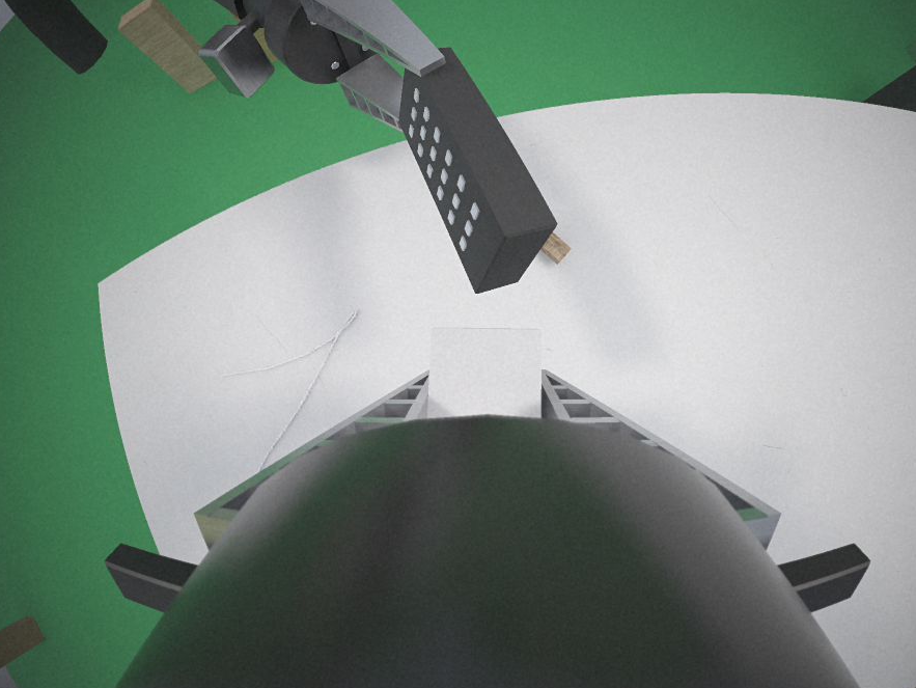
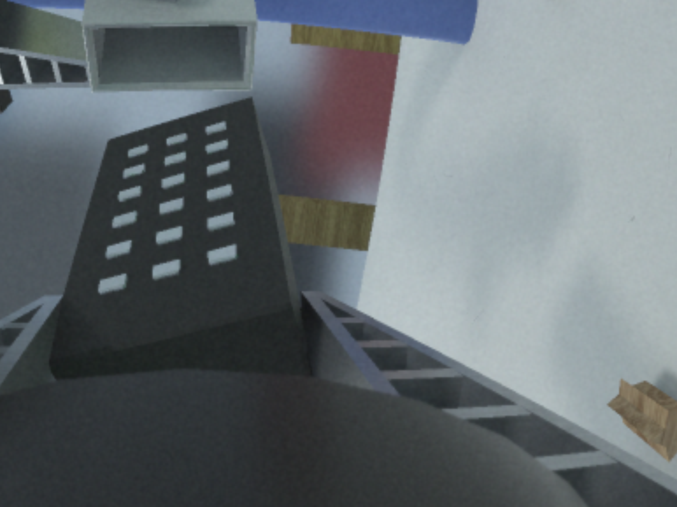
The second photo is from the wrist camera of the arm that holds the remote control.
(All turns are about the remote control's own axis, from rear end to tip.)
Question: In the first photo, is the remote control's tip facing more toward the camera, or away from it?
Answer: toward
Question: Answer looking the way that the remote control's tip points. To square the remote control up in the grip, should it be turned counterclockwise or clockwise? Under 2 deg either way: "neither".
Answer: clockwise
